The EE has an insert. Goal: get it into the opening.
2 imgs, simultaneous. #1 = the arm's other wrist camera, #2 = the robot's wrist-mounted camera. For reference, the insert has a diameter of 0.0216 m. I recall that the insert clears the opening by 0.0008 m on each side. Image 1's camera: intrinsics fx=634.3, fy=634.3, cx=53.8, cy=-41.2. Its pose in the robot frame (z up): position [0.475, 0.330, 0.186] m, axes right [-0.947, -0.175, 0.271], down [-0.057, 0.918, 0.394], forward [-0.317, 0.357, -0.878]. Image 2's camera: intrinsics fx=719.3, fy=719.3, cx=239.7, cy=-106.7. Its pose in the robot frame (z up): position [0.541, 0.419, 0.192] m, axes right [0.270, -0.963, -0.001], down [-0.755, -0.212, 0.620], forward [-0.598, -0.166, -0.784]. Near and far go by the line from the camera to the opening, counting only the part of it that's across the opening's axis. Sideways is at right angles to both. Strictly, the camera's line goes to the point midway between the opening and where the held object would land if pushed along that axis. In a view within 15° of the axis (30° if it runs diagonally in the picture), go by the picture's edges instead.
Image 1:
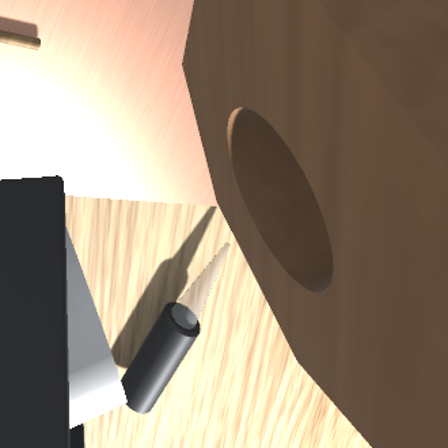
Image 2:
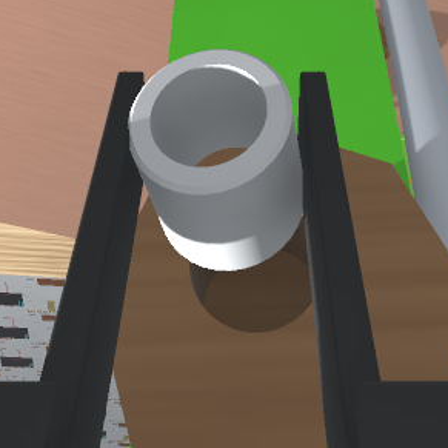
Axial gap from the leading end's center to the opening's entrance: 26.5 mm
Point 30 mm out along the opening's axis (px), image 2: [242, 162]
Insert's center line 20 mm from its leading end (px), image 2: [208, 114]
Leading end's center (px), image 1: [89, 298]
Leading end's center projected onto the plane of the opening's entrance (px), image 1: [287, 223]
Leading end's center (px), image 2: [232, 194]
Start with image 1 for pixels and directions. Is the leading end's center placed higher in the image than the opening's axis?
No
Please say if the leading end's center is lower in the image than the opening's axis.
Yes
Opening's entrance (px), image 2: [256, 258]
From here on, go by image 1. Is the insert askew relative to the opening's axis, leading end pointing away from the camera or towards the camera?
Towards
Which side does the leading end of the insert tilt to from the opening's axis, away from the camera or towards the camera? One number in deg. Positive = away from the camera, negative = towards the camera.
-3
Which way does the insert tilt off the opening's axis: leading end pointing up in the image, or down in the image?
Up
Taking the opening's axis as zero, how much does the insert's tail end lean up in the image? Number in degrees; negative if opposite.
-2
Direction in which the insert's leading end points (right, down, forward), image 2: [0.14, 0.78, 0.61]
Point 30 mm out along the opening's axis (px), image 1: [52, 278]
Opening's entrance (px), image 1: [273, 196]
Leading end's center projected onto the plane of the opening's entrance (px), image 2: [245, 276]
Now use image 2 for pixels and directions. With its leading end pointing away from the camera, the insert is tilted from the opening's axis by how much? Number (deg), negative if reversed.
-1
